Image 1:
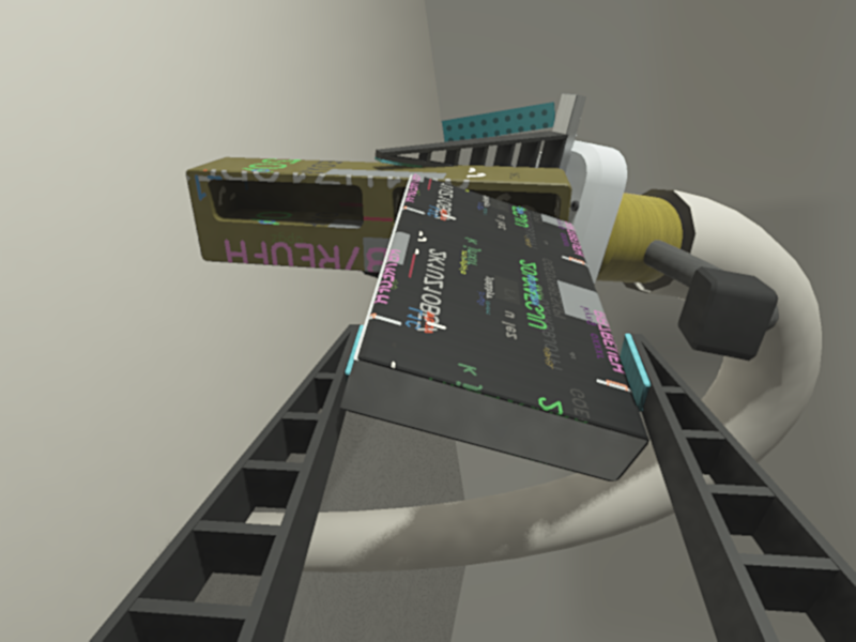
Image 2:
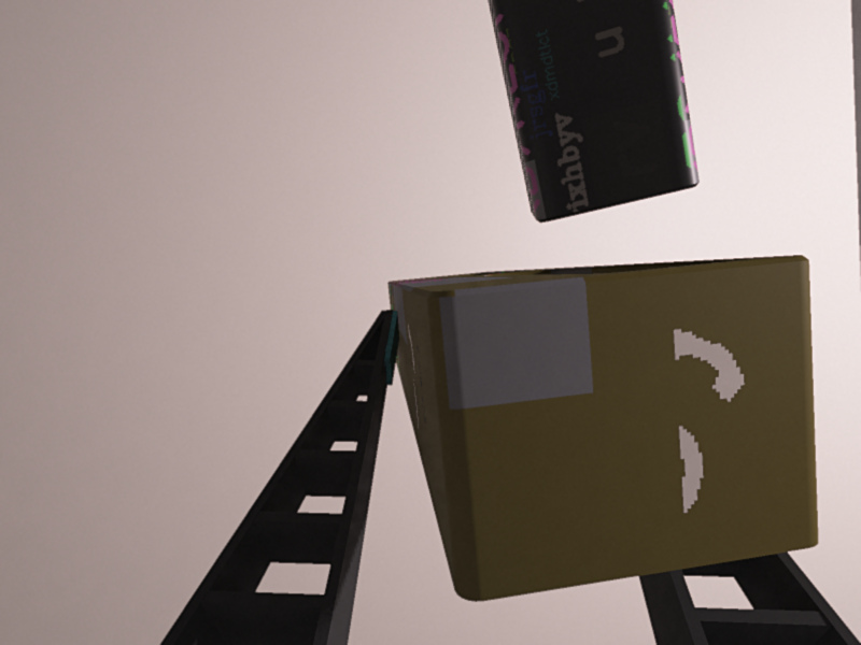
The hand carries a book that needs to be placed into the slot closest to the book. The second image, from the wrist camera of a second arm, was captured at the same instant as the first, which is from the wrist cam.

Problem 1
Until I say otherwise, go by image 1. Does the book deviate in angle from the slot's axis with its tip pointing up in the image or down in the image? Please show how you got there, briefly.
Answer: Tip at (487, 218)
50 mm back along its center line: (490, 287)
If it were straight, that would be at (480, 263)
The difference has a component of 23.6 px down in the image
At about 3.18 px/mm, that's 23.6 / 3.18 = 7.4 mm
Its tail end leans asin(7.4 / 50) = 9° that way, so its tip points up in the image
So: up
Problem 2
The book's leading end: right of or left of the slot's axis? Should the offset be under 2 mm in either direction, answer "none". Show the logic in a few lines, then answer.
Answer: Tip at (487, 218), slot at (474, 212)
Gap along the axis ≈ 10.0 mm
Pushed straight in, it lands at (488, 211)
Its miss has a component of 14.6 px right
Scale that way ≈ 2.55 px/mm
Offset = 14.6 / 2.55 = 5.7 mm
So: right
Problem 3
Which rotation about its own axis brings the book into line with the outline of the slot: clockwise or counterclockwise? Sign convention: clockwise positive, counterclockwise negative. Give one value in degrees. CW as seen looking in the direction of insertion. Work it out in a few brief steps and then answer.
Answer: Across its tip, its midline runs from (405, 192) to (567, 243)
Matched to the slot, that would run from (402, 216) to (574, 220)
So it's rolled about 17° clockwise
So: -17
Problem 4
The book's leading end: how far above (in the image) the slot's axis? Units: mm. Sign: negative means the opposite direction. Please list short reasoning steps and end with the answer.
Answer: Tip at (487, 218), slot at (474, 212)
Gap along the axis ≈ 10.0 mm
Pushed straight in, it lands at (488, 211)
Its miss has a component of 1.5 px up in the image
Scale that way ≈ 2.51 px/mm
Offset = 1.5 / 2.51 = 0.6 mm
So: 0.6
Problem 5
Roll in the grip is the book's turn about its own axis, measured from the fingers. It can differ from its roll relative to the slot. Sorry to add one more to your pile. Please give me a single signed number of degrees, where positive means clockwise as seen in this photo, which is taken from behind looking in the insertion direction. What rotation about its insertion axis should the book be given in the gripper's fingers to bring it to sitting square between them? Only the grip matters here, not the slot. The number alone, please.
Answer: -18
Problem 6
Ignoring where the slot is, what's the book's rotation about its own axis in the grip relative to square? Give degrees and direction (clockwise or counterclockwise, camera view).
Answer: 18° clockwise
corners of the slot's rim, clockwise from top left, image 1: (391, 186), (562, 193), (557, 238), (392, 230)
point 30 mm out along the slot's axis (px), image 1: (468, 234)
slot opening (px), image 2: (571, 270)
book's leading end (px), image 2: (584, 204)
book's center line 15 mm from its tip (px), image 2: (565, 105)
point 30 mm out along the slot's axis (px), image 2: (557, 86)
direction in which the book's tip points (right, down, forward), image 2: [0.23, 0.96, 0.17]
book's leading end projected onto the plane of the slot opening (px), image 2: (588, 269)
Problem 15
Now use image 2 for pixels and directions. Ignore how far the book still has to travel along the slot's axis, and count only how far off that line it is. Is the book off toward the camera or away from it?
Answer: toward
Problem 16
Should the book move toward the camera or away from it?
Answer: away
